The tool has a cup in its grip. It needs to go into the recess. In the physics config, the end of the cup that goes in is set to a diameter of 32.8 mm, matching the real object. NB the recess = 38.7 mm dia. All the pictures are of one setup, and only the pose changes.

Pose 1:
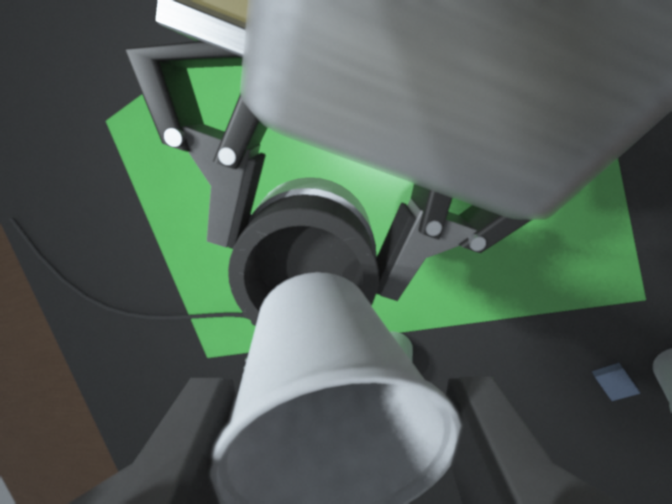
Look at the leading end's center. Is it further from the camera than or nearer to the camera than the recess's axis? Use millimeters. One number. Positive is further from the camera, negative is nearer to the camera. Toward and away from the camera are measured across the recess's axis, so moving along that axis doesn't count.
5.4
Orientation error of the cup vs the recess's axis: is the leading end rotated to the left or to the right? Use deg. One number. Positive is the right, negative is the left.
-11
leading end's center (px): (314, 319)
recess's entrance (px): (303, 282)
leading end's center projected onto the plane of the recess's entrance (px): (316, 298)
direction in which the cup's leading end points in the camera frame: [-0.16, -0.47, 0.87]

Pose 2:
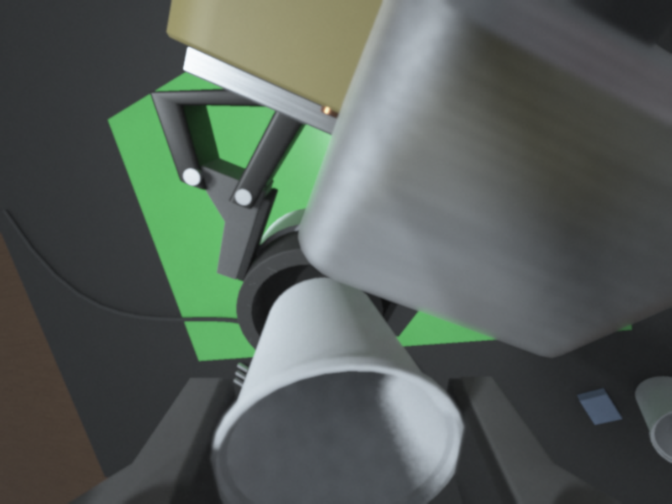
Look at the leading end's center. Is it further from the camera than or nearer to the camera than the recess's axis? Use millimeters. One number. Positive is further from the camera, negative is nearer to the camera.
-3.9
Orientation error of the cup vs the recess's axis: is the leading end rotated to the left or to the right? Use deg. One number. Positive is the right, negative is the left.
-7
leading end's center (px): (322, 326)
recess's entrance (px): (309, 316)
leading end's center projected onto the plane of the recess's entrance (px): (323, 307)
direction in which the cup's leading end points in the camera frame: [-0.10, -0.40, 0.91]

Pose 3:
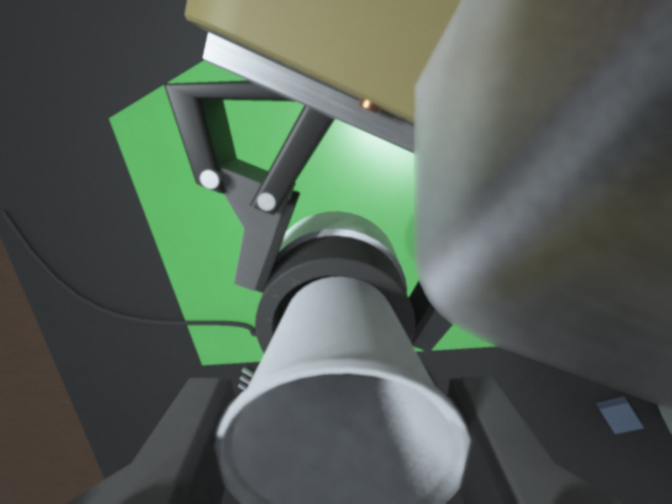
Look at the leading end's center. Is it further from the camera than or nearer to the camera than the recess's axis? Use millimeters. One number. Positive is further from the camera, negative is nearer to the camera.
-2.5
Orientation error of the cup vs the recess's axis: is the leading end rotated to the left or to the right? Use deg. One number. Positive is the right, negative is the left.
0
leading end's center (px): (339, 324)
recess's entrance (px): (334, 331)
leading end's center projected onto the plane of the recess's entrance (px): (339, 324)
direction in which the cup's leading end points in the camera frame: [0.01, -0.41, 0.91]

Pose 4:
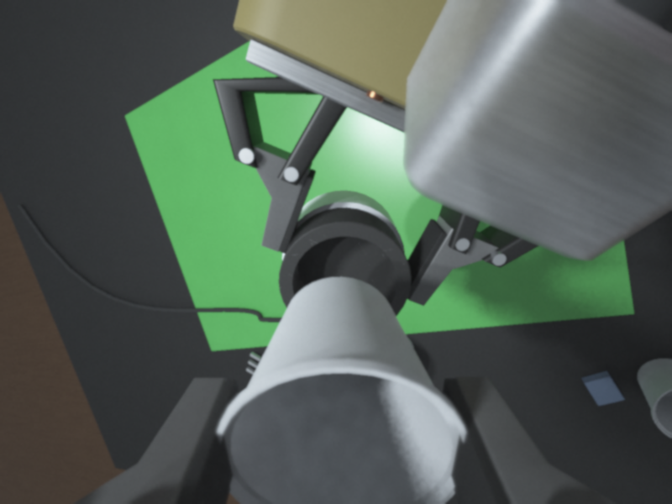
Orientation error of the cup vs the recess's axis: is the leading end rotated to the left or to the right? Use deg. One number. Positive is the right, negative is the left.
0
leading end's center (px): (339, 324)
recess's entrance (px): (344, 285)
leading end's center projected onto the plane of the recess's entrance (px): (338, 285)
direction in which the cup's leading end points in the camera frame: [0.02, -0.41, 0.91]

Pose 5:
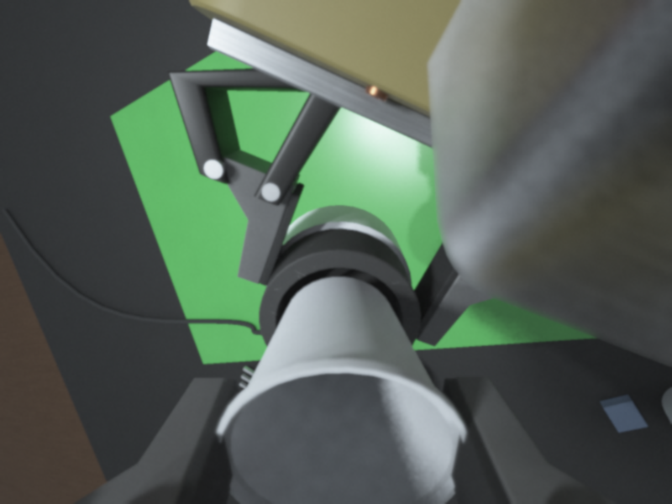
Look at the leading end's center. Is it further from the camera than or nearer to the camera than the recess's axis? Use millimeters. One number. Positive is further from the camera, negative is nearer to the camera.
0.0
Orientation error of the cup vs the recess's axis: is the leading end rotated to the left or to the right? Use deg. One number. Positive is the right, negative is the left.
0
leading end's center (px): (339, 325)
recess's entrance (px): (339, 324)
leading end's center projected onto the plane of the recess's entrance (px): (339, 324)
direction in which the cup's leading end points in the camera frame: [0.02, -0.41, 0.91]
